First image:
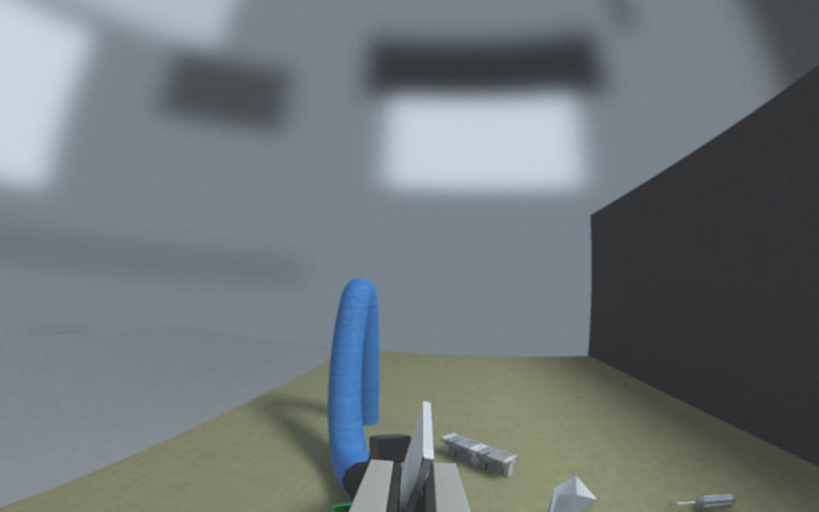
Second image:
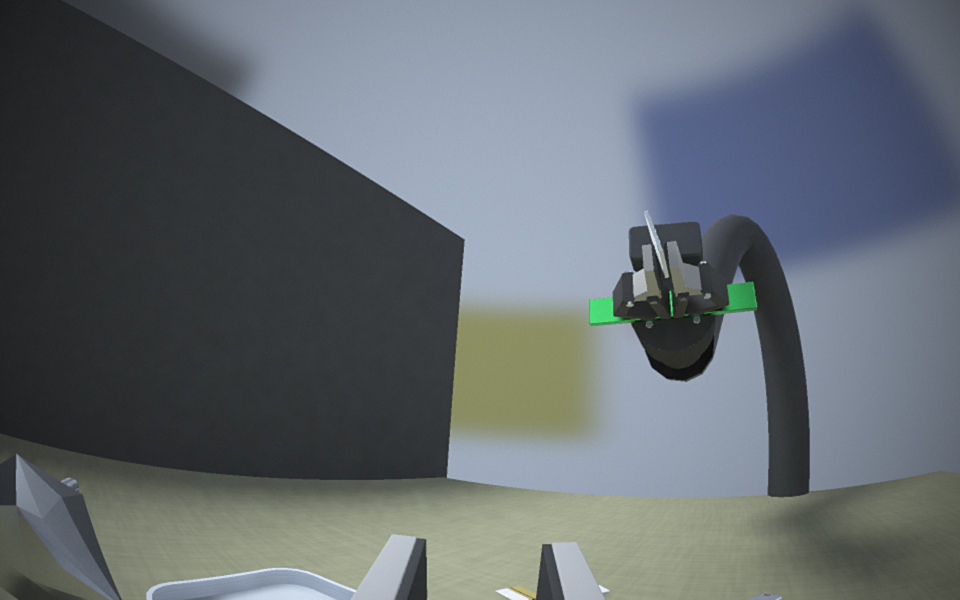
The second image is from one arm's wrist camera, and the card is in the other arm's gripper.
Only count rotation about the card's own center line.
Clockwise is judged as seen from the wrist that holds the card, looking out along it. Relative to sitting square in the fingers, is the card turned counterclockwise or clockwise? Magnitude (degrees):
clockwise, 13°
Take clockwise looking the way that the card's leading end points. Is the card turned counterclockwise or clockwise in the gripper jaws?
clockwise
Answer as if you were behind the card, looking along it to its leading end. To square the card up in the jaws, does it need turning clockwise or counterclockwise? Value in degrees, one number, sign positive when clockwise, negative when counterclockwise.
-13
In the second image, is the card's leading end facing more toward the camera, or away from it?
toward
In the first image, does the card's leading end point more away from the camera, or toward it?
away
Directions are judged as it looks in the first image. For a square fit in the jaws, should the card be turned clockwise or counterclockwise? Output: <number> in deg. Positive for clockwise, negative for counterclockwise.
-13
